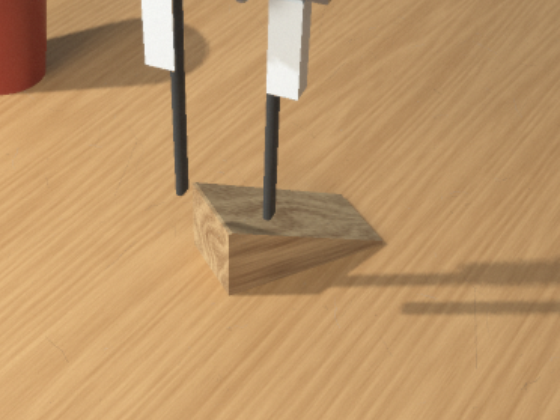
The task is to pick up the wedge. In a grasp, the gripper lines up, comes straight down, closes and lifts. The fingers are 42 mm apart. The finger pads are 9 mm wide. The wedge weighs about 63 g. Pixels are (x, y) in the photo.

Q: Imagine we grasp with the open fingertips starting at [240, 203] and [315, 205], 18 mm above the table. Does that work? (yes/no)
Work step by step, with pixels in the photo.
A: Way in: a finger hits the wedge at [235, 186].
Answer: no
